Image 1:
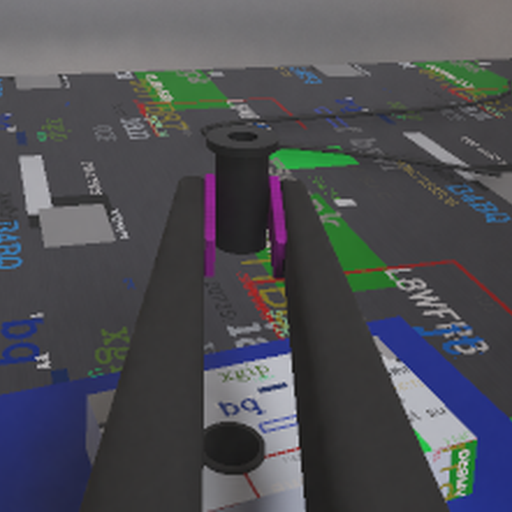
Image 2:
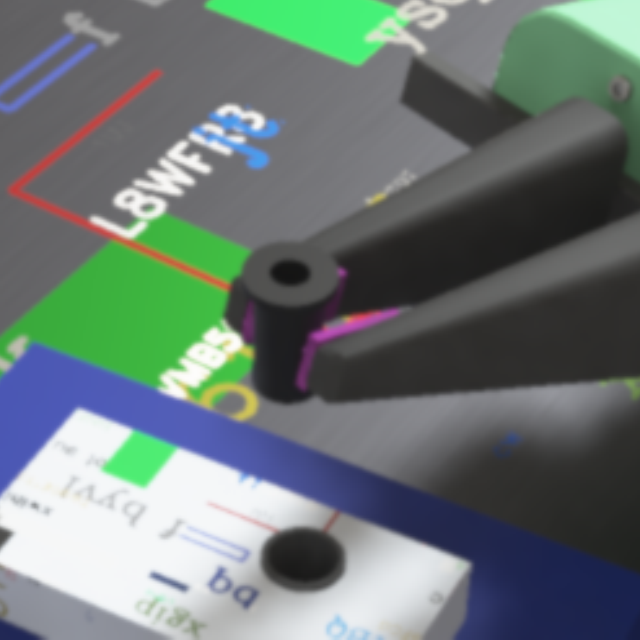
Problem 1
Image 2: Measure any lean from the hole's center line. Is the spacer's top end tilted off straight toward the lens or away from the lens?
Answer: Toward the lens, 2.3 degrees.
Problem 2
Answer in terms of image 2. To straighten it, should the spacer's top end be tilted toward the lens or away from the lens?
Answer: Away from the lens, 2.3 degrees.
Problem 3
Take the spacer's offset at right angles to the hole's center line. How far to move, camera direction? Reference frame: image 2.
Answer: 3.6 mm away from the camera.
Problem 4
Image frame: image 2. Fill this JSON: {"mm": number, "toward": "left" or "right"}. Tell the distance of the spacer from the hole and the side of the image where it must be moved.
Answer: {"mm": 4.1, "toward": "right"}
